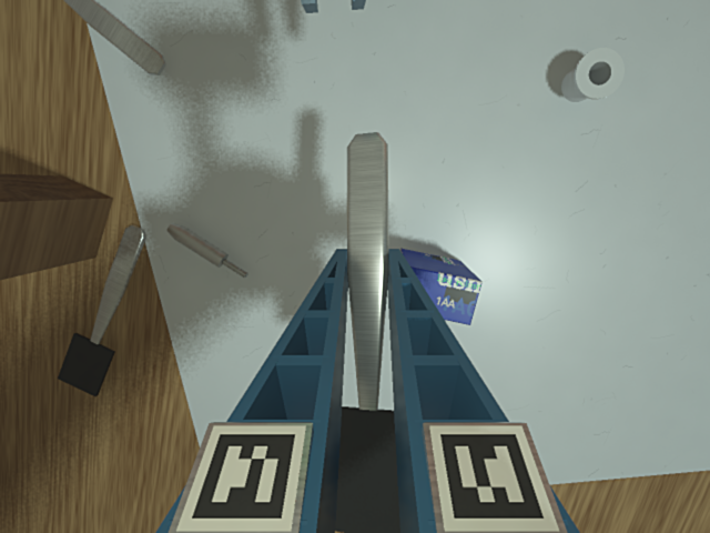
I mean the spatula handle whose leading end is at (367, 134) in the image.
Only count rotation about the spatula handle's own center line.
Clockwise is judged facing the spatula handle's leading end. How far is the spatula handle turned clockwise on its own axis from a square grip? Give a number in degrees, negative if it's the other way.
+14
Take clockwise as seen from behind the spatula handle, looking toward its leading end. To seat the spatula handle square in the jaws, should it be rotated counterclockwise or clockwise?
clockwise
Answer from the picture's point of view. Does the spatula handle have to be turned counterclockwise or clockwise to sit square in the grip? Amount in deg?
clockwise, 14°
